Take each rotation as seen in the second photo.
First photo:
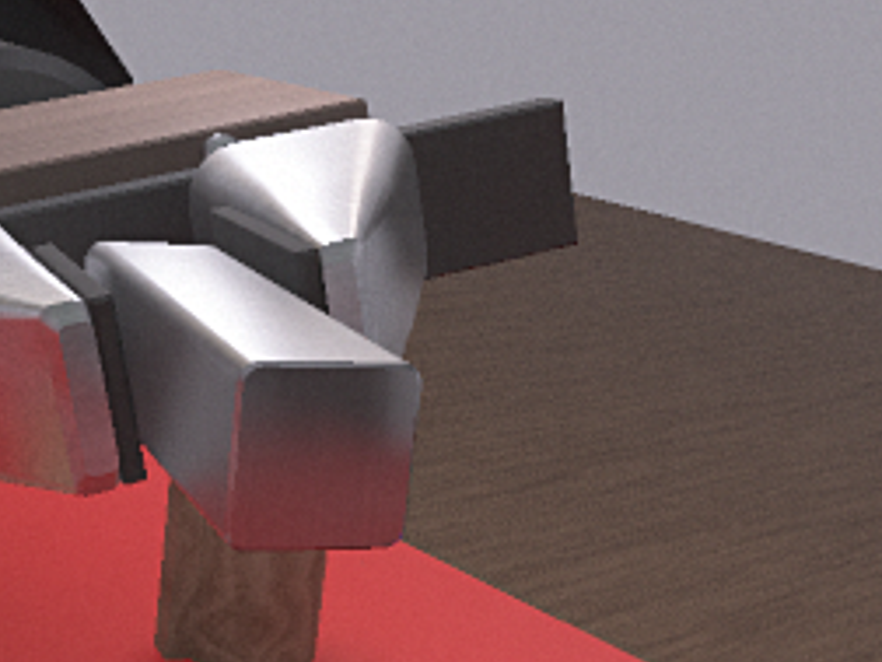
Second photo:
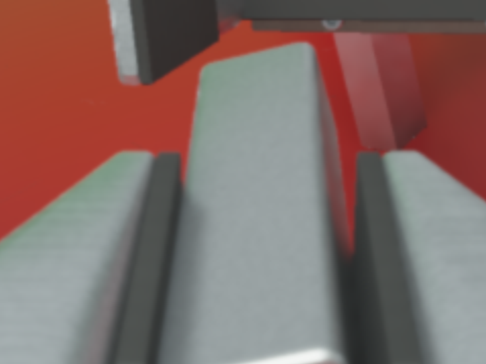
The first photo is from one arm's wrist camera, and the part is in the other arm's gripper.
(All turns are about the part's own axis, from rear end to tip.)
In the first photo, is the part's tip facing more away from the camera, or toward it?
Toward
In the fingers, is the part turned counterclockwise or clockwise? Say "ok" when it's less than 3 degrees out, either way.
Counterclockwise
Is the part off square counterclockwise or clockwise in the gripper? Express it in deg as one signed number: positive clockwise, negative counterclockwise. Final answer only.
-15
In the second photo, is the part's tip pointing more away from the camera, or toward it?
Away
